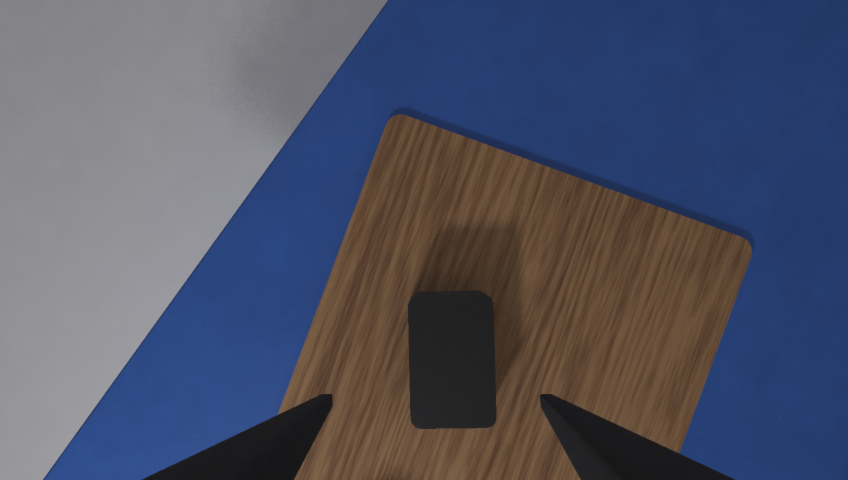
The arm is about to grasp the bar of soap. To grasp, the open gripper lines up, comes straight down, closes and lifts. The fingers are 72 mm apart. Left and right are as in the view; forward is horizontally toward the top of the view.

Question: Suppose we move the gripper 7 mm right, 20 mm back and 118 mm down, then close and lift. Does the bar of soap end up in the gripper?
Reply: No.

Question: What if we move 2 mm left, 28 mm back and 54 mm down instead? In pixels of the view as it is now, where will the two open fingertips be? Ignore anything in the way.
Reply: (356, 416) and (507, 417)

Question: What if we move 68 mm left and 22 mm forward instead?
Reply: (141, 335) and (343, 334)

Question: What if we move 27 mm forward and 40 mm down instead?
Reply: (354, 305) and (516, 304)

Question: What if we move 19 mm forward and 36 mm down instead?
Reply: (353, 324) and (518, 324)
